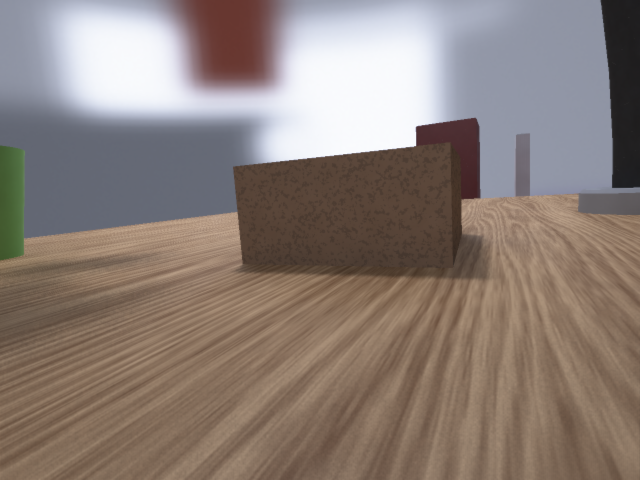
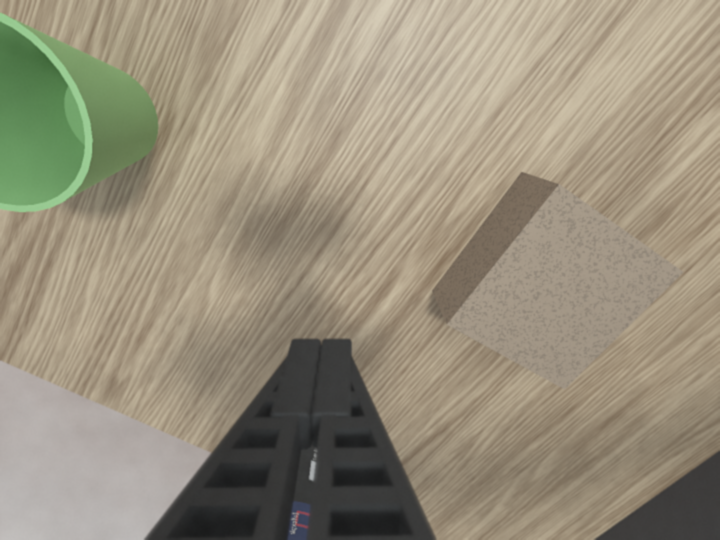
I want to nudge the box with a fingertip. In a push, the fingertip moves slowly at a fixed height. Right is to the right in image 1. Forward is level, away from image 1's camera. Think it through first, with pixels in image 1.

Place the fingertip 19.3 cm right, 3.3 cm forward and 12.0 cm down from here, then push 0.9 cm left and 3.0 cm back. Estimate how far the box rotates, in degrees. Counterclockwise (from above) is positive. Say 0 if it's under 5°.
Center of mass: (363, 205)
Path: (420, 173) to (419, 172)
Looking along the push, its line passes 3.1 cm left of the center of mass.
Pushing on the left turns it clockwise.
Answer: -10
